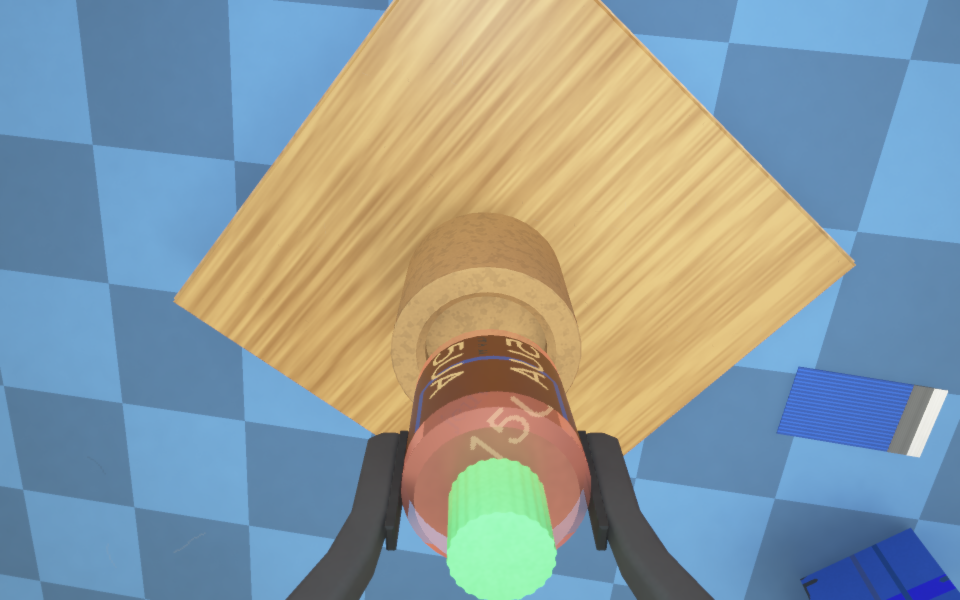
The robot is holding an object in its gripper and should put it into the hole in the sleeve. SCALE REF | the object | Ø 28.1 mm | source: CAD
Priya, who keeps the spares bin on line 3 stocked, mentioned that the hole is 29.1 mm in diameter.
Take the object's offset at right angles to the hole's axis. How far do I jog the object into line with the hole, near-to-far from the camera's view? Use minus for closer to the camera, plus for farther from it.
+7.8 mm
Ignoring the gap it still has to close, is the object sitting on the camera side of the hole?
Yes
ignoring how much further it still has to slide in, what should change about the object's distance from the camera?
make it farther
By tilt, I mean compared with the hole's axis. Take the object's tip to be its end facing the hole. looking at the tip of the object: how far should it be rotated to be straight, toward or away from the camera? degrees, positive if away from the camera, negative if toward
-7°
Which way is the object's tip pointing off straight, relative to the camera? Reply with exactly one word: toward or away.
away
